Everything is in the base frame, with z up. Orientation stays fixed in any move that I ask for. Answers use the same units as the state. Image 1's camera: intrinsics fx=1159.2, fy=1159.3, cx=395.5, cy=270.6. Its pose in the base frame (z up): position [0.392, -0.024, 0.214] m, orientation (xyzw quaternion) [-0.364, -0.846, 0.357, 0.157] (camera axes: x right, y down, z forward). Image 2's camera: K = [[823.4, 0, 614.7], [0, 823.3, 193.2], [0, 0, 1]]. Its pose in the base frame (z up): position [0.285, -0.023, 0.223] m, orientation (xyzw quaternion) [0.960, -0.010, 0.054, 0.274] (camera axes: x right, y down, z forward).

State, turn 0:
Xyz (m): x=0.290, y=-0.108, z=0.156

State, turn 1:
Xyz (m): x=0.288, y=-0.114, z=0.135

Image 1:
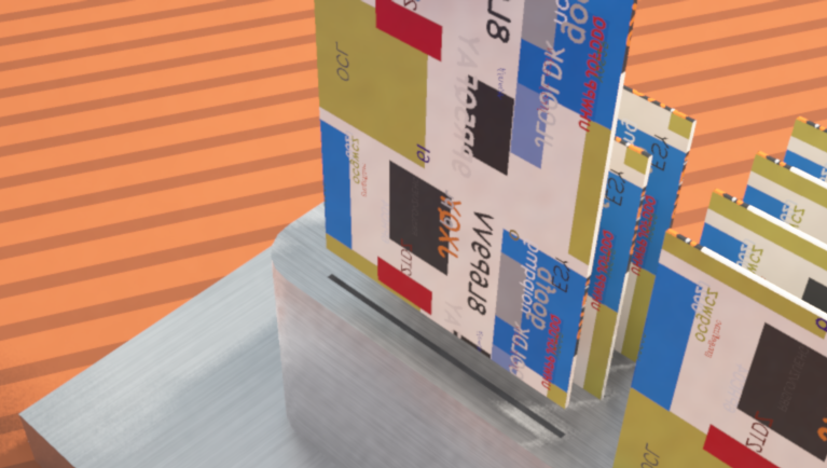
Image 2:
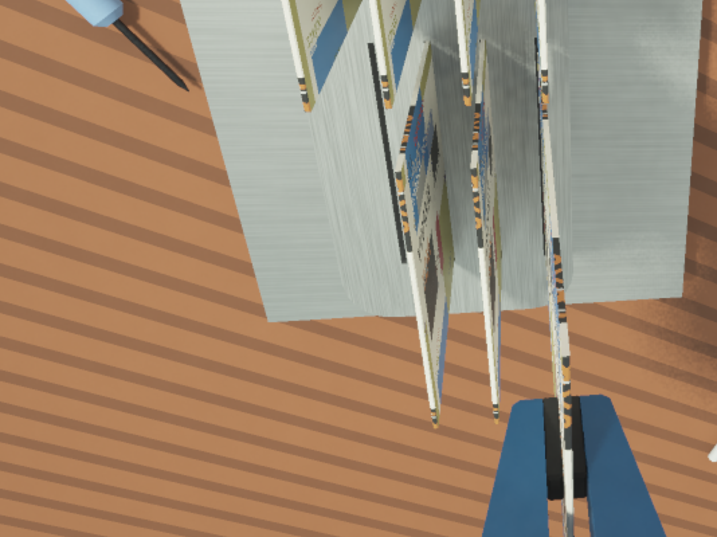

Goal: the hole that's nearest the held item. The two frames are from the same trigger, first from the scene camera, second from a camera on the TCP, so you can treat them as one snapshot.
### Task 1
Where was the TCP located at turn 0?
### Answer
x=0.290, y=-0.108, z=0.156

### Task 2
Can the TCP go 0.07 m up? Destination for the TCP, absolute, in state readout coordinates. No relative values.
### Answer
x=0.288, y=-0.114, z=0.205

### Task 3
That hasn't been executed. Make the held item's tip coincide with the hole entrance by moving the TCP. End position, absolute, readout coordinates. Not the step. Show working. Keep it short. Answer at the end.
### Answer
Now at x=0.288, y=-0.114, z=0.135
Move by x=0.000, y=0.000, z=-0.007
x: 0.288 + 0.000 = 0.288
y: -0.114 + 0.000 = -0.114
z: 0.135 - 0.007 = 0.128
Final answer: x=0.288, y=-0.114, z=0.128
